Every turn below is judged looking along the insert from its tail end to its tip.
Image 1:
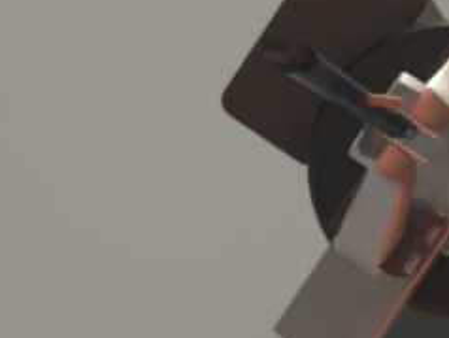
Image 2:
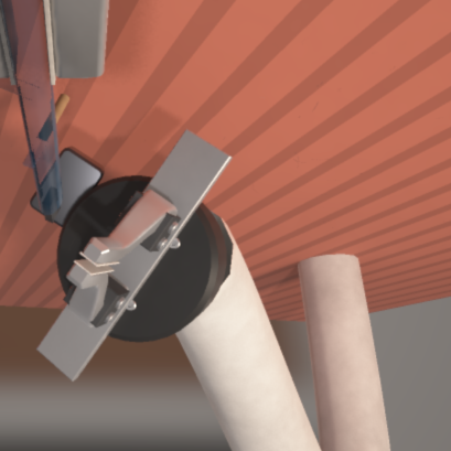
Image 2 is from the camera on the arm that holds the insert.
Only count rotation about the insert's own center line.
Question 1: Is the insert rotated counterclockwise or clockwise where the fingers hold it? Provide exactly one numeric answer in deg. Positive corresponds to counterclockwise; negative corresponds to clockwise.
-24
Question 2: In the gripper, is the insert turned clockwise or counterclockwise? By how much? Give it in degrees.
Clockwise, 24°
